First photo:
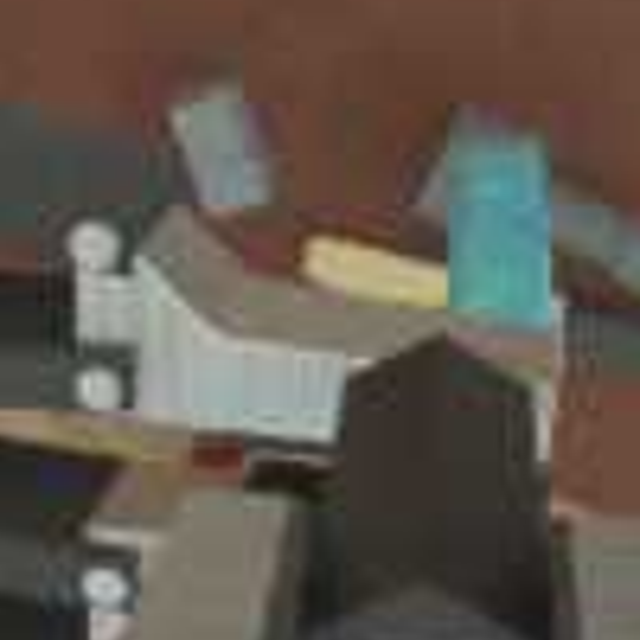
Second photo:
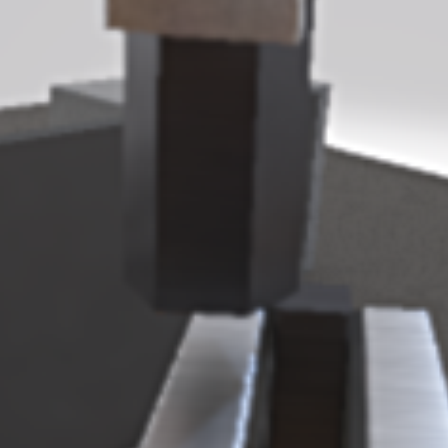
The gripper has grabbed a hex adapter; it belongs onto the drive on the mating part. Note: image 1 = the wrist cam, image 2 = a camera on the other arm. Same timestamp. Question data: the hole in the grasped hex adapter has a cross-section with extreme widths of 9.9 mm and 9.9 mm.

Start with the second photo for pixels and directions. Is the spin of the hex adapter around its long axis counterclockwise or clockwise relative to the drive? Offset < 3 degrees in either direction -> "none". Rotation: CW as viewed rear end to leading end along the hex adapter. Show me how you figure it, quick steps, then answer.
Across its leading end, its midline runs from [129, 282] to [293, 293]
Matched to the drive, that would run from [129, 282] to [293, 293]
So it's rolled about 0°
Answer: none
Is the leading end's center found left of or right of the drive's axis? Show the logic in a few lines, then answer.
Leading end at [211, 288], drive at [314, 296]
Gap along the axis ≈ 3.0 mm
Pushed straight on, it lands at [210, 311]
Its miss has a component of 103.1 px left
Scale that way ≈ 8.08 px/mm
Offset = 103.1 / 8.08 = 12.8 mm
Answer: Left
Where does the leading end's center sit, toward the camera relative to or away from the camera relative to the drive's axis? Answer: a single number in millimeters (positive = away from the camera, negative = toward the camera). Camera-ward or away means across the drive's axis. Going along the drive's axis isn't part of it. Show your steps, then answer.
The second photo: leading end at [211, 288], drive at [314, 296]
The first photo: leading end at [436, 431], drive at [499, 534]
Let g be the gap along the axis, d the offset away from the second photo's camera, and s the offset to the right in the second photo
s ≈ -12.8 mm
In the second photo it looks 0.2 mm out along the axis: 0.93 g + 0.36 d + 0.02 s = 0.2
In the first photo it looks -6.0 mm across the axis (right is positive): 1.0 d - 0.03 s = -6.0
Solving: g = 3.0 mm, d = -6.4 mm
Answer: -6.4
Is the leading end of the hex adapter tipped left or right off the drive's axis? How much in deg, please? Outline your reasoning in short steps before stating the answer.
Leading end at [211, 288]
20 mm back along its center line: [215, 123]
If it were straight, that would be at [215, 123]
The difference has a component of 0.0 px left
At about 8.92 px/mm, that's 0.0 / 8.92 = 0.0 mm
Its rear end leans asin(0.0 / 20) = 0° that way
Answer: 0 degrees
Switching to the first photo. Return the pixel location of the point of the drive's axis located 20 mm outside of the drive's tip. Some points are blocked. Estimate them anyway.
[500, 638]
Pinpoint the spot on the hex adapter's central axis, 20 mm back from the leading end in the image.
[429, 528]
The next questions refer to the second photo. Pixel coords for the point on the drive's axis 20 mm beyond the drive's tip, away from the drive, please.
[324, 142]
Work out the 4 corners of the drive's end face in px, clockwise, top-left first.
[279, 281], [351, 285], [352, 312], [275, 308]
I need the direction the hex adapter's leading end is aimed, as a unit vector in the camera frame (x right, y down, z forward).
[-0.07, 0.93, 0.36]
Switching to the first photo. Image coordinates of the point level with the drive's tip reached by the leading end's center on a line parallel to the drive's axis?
[436, 418]
